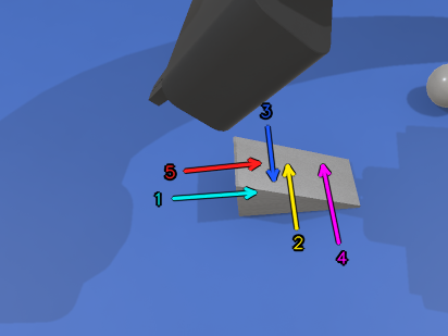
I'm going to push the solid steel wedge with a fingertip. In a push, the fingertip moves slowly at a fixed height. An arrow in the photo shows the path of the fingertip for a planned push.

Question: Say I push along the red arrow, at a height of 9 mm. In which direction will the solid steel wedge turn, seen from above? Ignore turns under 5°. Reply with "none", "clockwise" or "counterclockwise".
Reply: clockwise
